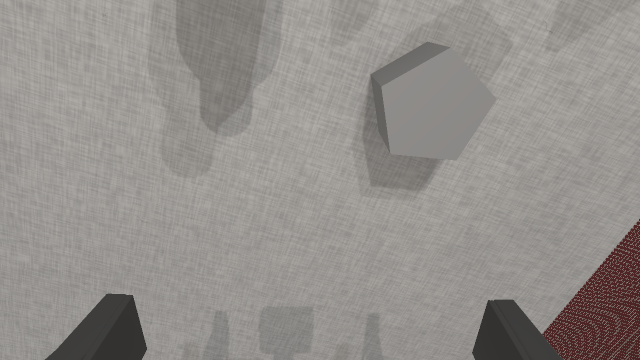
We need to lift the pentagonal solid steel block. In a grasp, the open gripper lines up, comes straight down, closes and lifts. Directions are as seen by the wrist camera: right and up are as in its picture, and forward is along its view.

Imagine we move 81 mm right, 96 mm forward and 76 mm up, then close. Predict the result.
It's held firmly, and lifts cleanly.

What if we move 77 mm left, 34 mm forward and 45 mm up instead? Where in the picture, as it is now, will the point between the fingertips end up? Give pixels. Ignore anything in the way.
[118, 175]

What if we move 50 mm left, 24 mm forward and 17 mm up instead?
[177, 250]

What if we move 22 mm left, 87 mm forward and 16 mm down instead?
[275, 287]

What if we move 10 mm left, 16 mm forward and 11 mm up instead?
[284, 274]

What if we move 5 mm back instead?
[310, 332]
